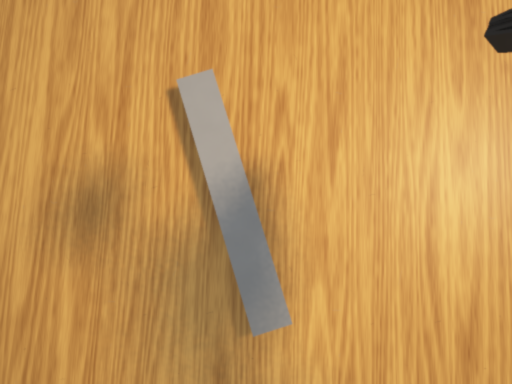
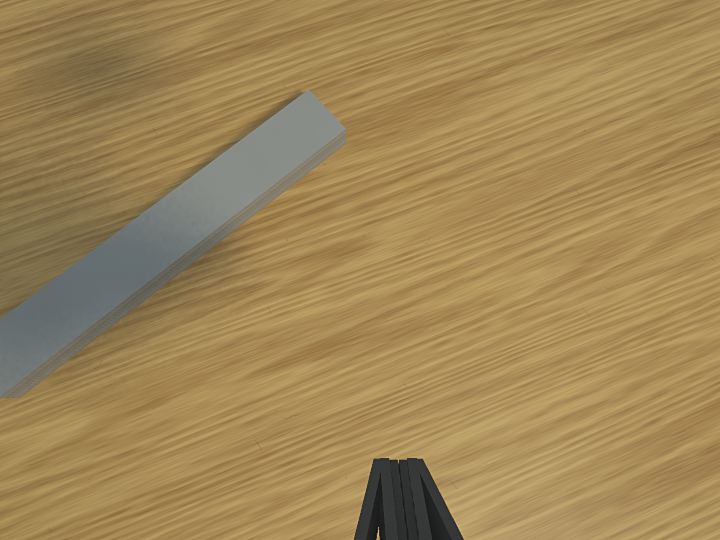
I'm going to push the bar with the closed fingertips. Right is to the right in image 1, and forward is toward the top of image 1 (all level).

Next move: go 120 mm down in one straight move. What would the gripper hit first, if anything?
Nothing
